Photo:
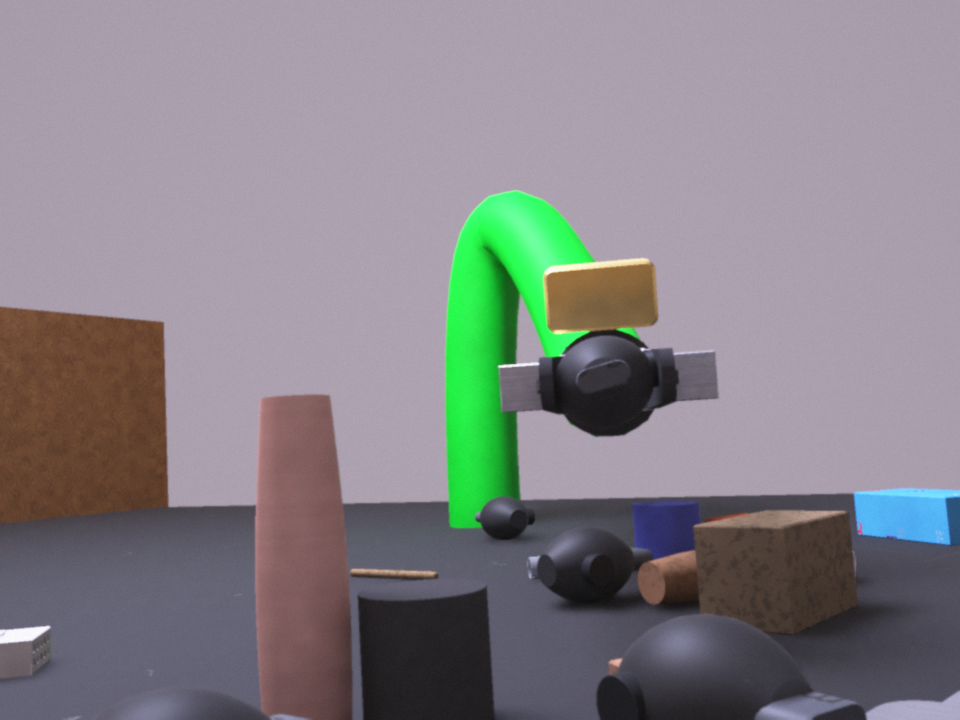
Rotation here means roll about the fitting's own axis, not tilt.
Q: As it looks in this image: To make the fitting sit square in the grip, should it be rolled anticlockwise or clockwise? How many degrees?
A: Clockwise, 13 deg
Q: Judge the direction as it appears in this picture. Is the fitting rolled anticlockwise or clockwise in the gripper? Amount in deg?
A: Anticlockwise, 13 deg
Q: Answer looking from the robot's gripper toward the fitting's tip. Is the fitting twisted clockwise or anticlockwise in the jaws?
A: Clockwise
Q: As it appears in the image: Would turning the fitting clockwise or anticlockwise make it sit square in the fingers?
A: Clockwise
